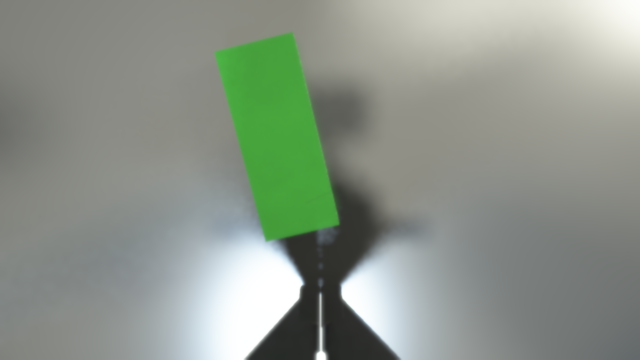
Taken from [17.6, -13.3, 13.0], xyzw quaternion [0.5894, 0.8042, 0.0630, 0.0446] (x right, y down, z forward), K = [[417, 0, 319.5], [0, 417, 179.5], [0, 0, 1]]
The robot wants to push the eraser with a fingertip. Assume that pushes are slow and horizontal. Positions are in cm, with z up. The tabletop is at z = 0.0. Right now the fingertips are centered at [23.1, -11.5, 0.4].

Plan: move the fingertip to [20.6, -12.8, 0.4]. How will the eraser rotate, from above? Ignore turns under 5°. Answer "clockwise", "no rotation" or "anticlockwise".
no rotation
